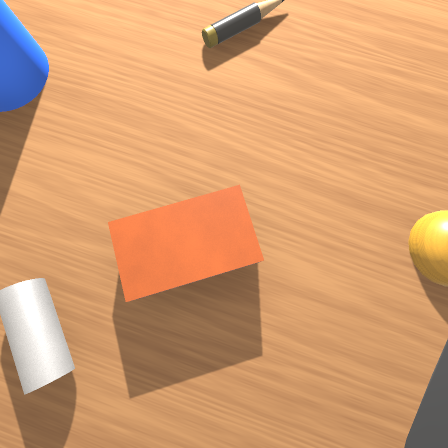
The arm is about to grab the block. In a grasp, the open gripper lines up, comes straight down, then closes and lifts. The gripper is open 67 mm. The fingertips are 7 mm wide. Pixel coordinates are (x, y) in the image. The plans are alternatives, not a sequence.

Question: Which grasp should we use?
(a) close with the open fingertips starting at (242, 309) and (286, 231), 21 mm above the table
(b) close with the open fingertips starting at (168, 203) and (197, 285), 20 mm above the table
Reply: (b)

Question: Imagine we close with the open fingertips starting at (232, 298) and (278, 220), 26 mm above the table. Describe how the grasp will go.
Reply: It slips out as the fingers close.

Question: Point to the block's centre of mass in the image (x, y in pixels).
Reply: (188, 243)

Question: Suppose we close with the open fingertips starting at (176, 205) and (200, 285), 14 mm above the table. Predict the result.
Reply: It's held firmly, and lifts cleanly.

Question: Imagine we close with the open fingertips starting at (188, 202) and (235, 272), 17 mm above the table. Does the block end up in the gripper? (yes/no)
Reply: yes

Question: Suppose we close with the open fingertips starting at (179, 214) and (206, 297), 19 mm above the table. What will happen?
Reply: A finger hits the block on the way in.

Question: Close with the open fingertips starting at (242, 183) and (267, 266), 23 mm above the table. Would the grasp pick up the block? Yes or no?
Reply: No
